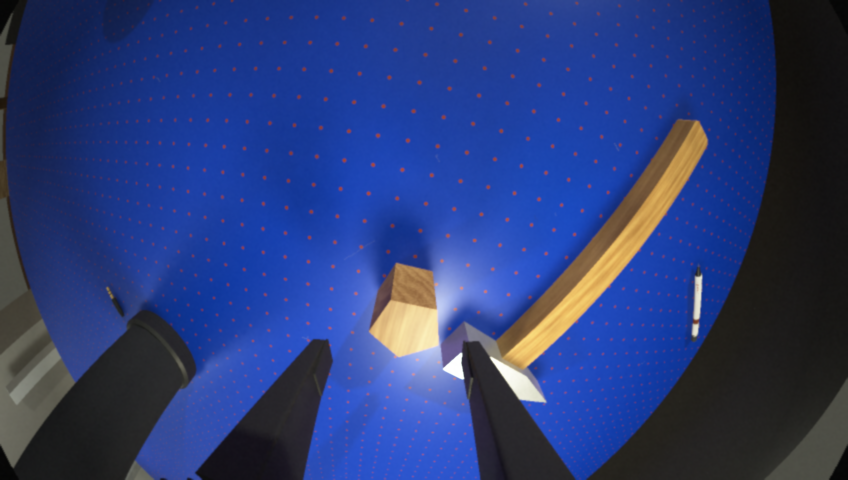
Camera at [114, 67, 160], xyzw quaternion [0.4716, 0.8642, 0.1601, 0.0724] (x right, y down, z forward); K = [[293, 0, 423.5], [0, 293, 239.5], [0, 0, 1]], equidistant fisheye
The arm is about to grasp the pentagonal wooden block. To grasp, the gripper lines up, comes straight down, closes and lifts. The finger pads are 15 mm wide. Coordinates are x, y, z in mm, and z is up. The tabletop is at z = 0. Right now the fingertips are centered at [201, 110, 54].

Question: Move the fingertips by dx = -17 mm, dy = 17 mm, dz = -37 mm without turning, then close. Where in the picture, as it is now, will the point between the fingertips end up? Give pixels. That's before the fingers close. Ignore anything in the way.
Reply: [438, 303]

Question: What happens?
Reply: A finger hits the pentagonal wooden block on the way in.

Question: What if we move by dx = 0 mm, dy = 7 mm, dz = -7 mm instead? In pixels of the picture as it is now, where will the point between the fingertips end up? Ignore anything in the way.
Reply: [408, 349]

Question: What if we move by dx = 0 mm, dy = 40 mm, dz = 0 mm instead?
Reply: [462, 381]

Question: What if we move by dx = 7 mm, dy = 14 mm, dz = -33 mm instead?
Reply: [412, 332]

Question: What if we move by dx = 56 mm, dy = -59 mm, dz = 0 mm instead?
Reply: [257, 362]

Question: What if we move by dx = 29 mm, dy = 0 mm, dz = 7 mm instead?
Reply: [367, 393]

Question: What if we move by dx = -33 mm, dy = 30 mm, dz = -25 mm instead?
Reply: [477, 303]
